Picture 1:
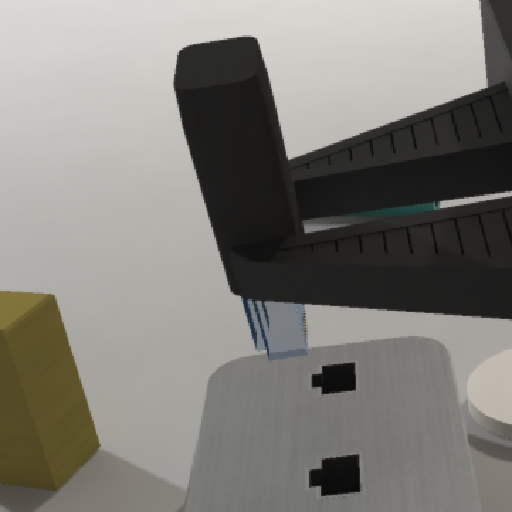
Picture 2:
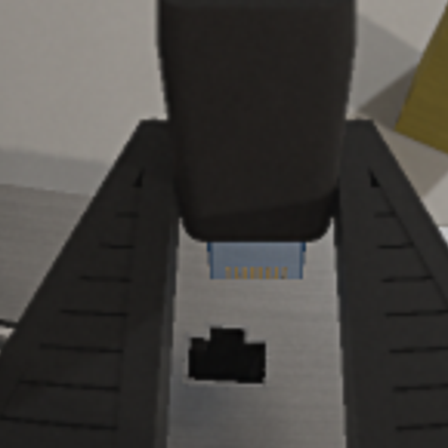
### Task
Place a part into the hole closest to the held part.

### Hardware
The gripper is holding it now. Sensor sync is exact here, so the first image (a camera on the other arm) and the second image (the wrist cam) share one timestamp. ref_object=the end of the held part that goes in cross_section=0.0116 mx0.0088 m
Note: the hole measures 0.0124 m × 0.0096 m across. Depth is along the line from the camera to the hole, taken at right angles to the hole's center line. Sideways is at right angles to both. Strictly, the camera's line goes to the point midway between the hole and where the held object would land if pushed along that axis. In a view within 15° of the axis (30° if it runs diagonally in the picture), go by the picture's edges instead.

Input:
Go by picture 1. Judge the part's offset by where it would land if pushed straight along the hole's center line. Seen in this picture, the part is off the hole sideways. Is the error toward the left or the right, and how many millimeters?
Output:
Toward the left, 4.9 mm
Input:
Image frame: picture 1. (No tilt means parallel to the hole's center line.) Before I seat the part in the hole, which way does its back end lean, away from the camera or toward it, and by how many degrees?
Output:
Toward the camera, by 9 degrees.
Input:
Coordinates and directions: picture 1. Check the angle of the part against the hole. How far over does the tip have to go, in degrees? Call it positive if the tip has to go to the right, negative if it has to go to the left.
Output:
-3°
